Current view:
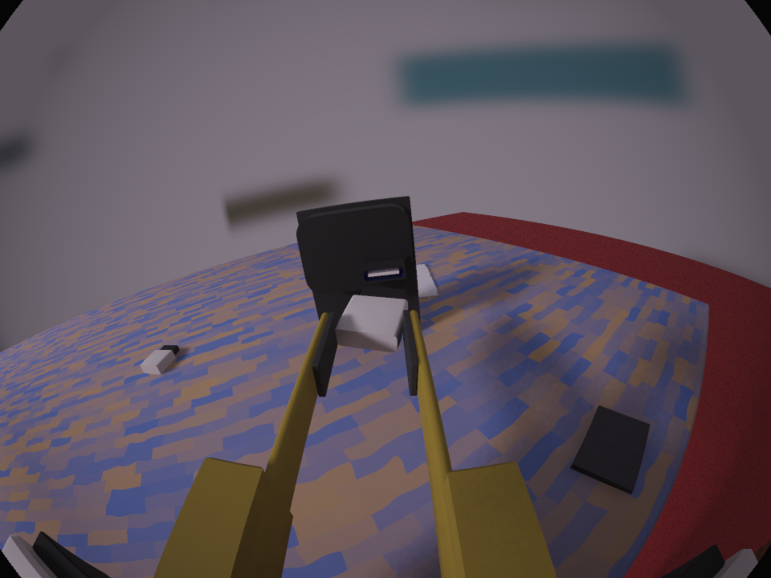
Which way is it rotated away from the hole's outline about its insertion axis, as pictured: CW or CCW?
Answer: CW

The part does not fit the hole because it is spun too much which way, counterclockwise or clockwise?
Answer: clockwise

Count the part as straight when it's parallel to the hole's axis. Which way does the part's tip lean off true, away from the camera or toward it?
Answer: Toward

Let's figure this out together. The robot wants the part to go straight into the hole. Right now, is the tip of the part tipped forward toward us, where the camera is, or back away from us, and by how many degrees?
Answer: Forward toward us, 10 degrees.

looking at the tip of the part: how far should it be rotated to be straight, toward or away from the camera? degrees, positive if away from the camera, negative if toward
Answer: +10°

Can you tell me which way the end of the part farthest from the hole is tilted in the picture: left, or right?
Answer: Left

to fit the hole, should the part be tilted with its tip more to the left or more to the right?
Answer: left

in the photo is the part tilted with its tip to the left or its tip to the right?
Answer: right

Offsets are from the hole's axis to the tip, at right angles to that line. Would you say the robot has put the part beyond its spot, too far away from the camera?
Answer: Yes
